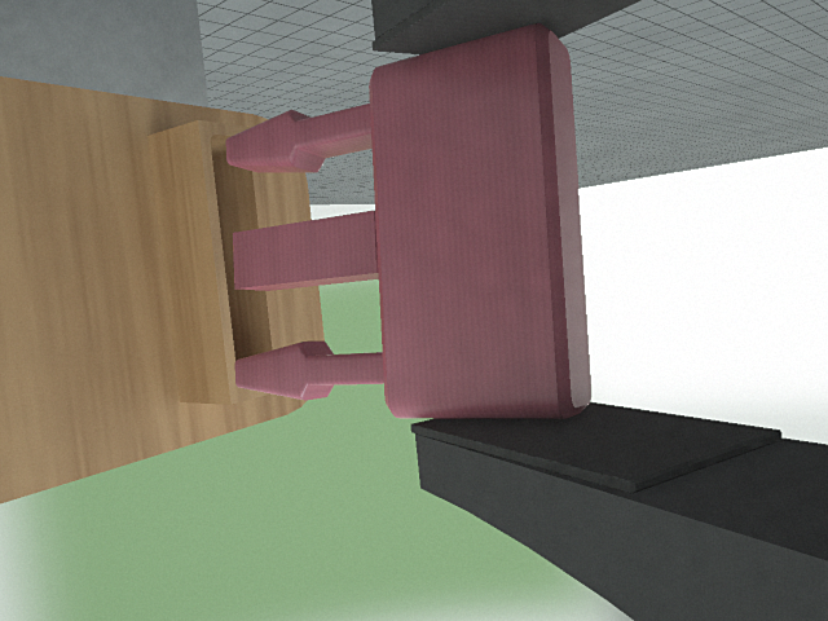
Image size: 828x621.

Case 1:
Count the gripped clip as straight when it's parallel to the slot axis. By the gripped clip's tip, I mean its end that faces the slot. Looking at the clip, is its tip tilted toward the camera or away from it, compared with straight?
toward

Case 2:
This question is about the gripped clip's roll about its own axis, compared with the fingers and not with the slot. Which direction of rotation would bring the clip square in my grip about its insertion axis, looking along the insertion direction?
Counterclockwise

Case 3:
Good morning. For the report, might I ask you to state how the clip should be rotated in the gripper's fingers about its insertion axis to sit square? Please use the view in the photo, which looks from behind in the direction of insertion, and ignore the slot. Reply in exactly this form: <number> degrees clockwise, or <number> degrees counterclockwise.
6.8 degrees counterclockwise

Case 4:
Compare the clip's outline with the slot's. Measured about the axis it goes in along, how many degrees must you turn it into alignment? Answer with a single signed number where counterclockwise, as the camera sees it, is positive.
+6.8 degrees

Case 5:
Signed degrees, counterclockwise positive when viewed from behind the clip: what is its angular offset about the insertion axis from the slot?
-6.8

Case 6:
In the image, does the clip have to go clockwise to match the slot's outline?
No.

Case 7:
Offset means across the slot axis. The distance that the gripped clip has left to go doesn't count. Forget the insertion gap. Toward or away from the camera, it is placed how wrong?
Too much toward the camera

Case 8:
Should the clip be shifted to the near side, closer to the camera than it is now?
No

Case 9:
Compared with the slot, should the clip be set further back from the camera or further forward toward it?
Further back
